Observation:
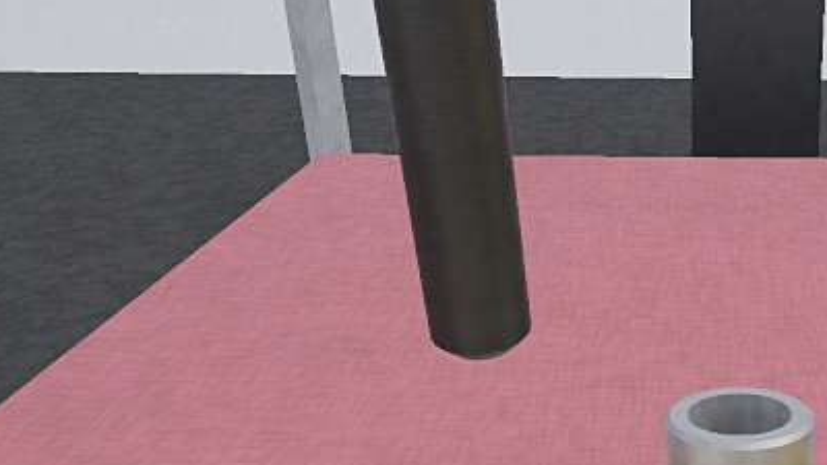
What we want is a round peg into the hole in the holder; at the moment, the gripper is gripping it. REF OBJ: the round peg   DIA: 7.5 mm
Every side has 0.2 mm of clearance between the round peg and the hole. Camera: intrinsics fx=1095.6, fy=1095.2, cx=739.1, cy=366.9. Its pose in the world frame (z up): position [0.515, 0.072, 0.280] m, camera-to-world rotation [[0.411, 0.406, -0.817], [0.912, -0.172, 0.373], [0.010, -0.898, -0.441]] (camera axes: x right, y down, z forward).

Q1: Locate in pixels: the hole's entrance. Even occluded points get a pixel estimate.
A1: (739, 413)

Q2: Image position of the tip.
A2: (482, 342)

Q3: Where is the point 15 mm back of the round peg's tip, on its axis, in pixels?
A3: (456, 155)

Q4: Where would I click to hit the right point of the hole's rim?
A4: (791, 410)

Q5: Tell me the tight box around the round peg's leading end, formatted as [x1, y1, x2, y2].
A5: [448, 325, 517, 360]

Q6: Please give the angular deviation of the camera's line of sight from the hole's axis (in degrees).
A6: 66

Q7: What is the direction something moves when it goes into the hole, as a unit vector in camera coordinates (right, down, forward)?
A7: [0.00, 0.93, 0.36]

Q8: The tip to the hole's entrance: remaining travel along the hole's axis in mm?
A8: 4 mm

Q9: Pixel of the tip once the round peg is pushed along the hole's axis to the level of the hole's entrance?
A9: (487, 395)

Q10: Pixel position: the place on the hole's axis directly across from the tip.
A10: (739, 358)

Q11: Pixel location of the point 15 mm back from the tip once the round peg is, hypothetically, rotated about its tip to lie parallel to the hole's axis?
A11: (465, 143)

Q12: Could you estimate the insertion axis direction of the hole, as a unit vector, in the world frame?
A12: [0.08, -0.03, -1.00]

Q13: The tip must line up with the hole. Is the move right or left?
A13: right

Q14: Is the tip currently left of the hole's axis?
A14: yes

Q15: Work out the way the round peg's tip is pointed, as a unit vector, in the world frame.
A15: [-0.10, 0.05, -0.99]

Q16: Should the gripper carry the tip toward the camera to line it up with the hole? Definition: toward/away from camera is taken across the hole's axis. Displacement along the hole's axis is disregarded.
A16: yes

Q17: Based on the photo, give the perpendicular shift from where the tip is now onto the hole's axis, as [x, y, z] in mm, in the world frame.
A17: [11.2, 16.3, 0.5]

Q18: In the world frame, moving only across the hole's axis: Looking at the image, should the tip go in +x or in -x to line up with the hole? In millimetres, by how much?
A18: 11 mm +x

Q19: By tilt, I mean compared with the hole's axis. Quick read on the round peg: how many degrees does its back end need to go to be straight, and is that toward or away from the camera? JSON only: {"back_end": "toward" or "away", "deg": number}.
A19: {"back_end": "away", "deg": 11}
